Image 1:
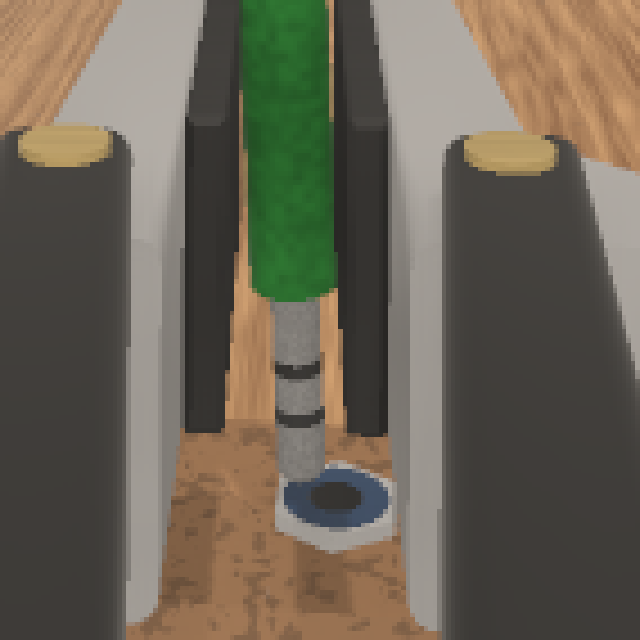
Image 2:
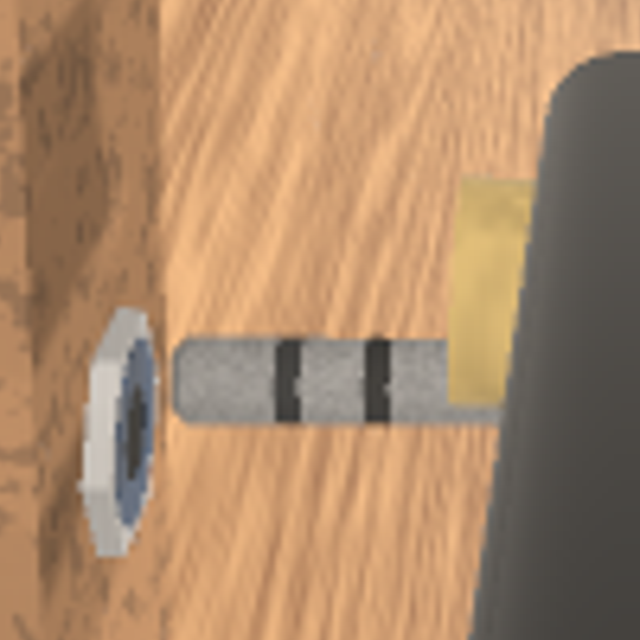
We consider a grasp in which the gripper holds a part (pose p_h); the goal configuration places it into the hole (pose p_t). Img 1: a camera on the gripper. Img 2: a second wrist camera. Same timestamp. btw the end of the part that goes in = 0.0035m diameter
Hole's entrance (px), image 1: (336, 497)
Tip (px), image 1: (301, 473)
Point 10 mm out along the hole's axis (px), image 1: (337, 360)
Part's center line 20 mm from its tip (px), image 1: (291, 199)
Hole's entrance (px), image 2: (135, 432)
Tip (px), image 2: (174, 380)
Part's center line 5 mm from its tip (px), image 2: (300, 381)
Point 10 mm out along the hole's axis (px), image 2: (384, 444)
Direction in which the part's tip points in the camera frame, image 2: [-1.00, -0.01, -0.01]
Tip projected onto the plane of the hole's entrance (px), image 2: (132, 378)
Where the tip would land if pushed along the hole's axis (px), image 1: (301, 496)
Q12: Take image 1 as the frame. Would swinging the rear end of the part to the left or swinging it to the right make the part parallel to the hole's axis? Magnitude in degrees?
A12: 3° right
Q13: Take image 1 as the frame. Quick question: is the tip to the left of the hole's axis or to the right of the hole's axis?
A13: Left
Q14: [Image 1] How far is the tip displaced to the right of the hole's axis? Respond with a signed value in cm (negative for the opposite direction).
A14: -0.3
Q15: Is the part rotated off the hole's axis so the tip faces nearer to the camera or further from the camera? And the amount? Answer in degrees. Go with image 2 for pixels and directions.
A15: 1° further
